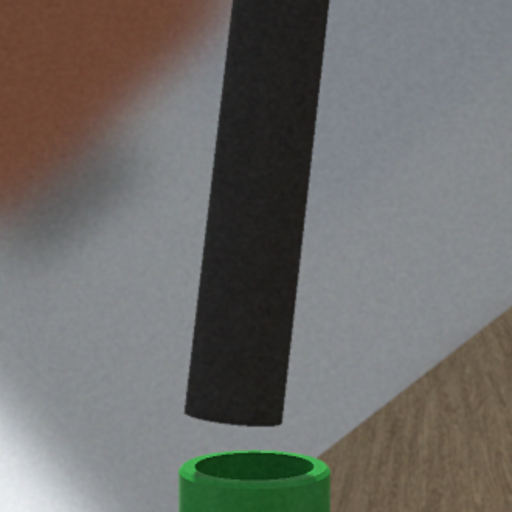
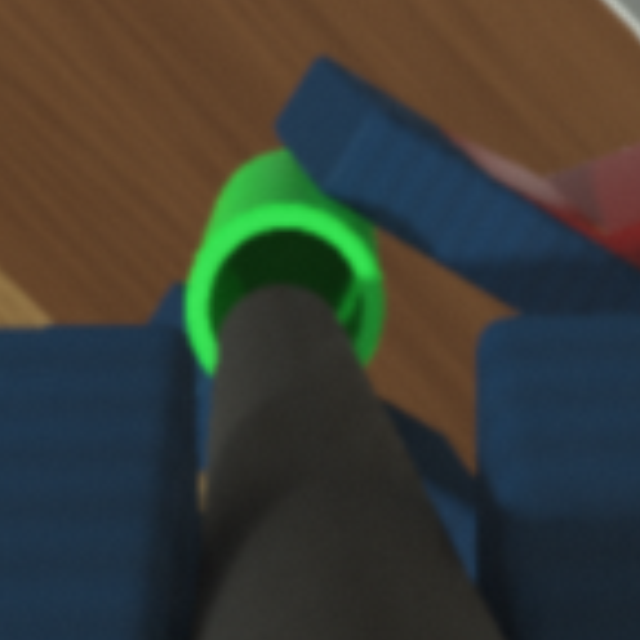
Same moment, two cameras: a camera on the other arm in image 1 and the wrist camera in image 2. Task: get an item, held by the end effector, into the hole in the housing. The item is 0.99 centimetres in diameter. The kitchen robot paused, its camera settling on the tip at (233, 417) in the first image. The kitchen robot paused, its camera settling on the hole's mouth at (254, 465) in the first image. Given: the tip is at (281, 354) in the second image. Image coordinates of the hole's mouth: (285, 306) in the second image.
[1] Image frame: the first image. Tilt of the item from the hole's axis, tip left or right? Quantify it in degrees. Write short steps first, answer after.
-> Tip at (233, 417)
30 mm back along its center line: (267, 122)
If it were straight, that would be at (233, 119)
The difference has a component of 33.7 px right
At about 9.86 px/mm, that's 33.7 / 9.86 = 3.4 mm
Its rear end leans asin(3.4 / 30) = 7° that way, so its tip points left
Answer: 7° left

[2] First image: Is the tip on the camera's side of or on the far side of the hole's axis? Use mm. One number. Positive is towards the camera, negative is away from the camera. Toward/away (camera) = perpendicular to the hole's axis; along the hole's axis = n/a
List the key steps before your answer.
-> Tip at (233, 417), hole at (254, 465)
Gap along the axis ≈ 5.0 mm
Pushed straight in, it lands at (233, 467)
Its miss has a component of 2.6 px towards the camera
Scale that way ≈ 2.3 px/mm
Offset = 2.6 / 2.3 = 1.1 mm
Answer: +1.1

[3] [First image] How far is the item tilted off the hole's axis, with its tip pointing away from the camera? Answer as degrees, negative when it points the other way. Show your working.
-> If it were straight, the item would be seen about 81° from end-on
It's seen about 82° from end-on
Its rear end leans 82 - 81 = 1° away from the camera, so its tip points towards the camera
Answer: -1

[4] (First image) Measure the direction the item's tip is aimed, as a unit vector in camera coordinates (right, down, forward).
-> [-0.11, 0.99, -0.04]

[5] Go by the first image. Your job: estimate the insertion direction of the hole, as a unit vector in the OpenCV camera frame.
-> [0.00, 1.00, -0.02]

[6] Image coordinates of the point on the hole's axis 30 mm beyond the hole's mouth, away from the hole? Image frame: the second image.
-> (275, 404)

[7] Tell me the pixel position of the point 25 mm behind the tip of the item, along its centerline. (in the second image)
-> (290, 400)

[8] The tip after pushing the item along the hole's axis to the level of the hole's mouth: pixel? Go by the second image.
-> (283, 339)

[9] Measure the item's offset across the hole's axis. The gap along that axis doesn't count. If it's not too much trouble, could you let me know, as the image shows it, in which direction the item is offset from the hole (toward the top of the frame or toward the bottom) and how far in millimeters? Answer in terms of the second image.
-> Toward the bottom of the frame, 2.4 mm

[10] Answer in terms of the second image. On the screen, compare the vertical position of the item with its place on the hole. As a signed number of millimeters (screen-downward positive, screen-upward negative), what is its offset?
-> +2.4 mm
